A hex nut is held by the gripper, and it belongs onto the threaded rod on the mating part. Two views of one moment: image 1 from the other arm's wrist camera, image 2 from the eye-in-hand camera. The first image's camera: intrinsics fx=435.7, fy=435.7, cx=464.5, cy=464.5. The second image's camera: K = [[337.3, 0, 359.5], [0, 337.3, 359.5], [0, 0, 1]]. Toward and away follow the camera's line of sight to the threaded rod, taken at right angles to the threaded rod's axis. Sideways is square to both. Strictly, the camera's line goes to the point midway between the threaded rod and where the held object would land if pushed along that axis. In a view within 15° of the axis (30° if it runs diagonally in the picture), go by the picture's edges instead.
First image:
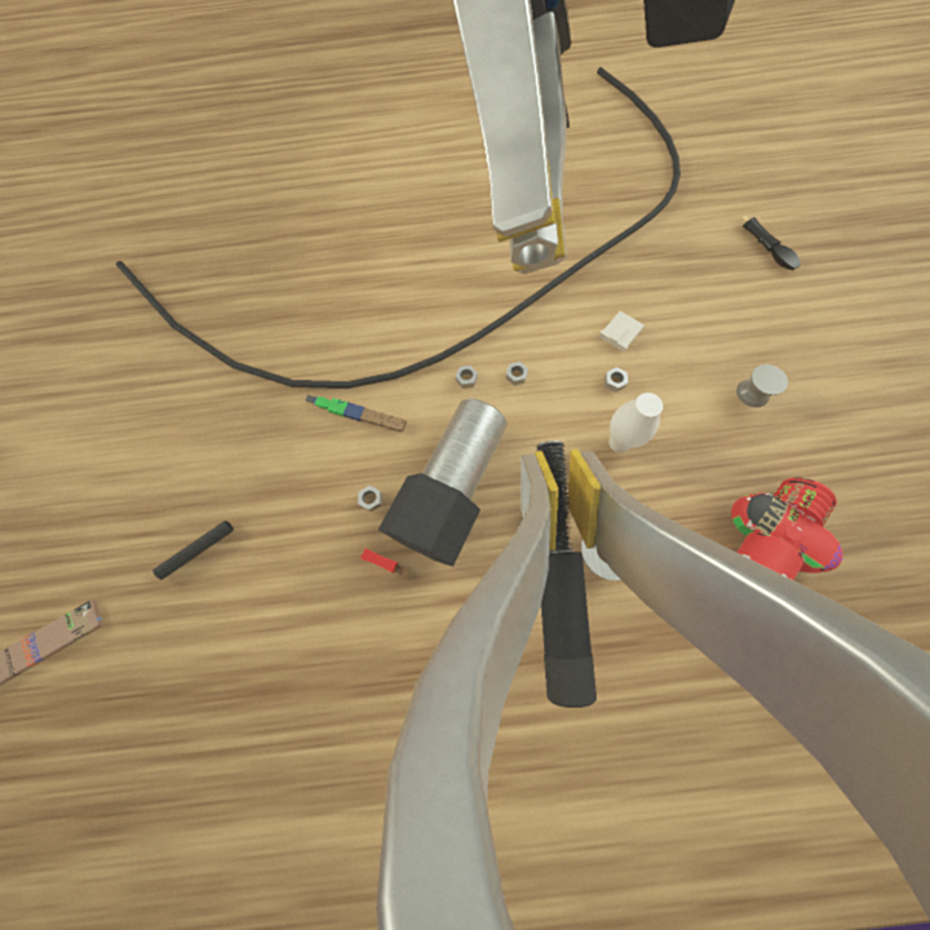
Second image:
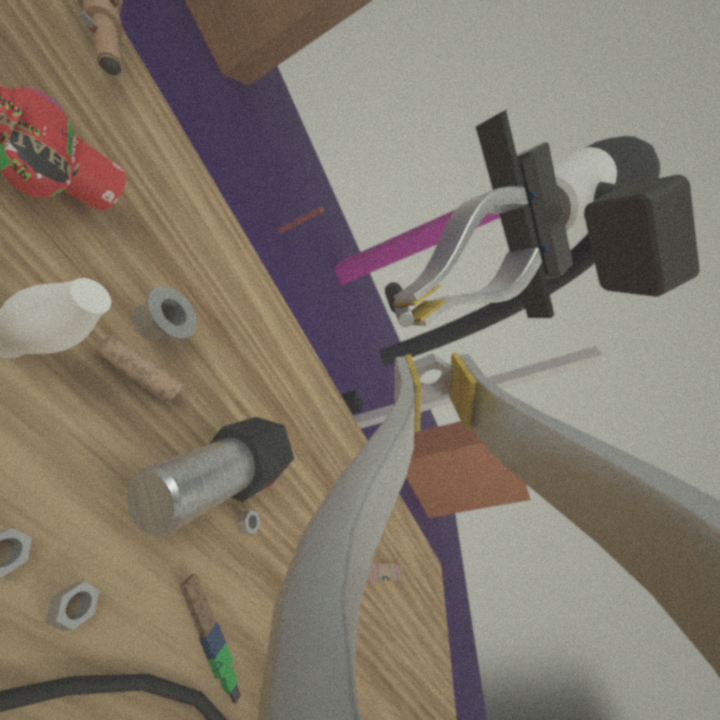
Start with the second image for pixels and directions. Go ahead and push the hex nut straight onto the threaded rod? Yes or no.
Yes. It's lined up and straight, so push it straight on.
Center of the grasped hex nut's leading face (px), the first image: [533, 254]
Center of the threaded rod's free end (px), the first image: [549, 443]
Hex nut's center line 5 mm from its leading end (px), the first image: [532, 239]
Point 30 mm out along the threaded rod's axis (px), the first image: [541, 341]
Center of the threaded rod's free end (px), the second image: [406, 320]
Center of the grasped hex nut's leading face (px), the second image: [428, 372]
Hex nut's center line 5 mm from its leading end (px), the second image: [431, 379]
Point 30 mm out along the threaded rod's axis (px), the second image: [415, 342]
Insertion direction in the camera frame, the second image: [-0.01, -0.42, 0.91]
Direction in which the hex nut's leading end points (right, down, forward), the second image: [-0.01, -0.42, 0.91]
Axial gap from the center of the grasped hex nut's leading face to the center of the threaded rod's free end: 57.7 mm
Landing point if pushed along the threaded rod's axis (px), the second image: [406, 320]
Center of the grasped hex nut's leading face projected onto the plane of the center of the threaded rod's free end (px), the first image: [549, 443]
